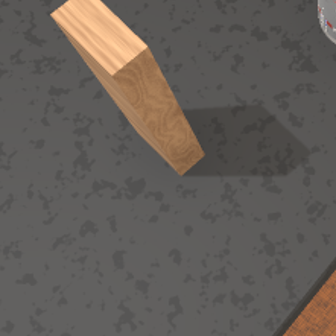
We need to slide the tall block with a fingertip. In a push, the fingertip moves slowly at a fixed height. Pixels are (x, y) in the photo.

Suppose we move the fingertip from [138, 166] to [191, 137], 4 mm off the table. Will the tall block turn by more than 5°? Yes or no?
Yes
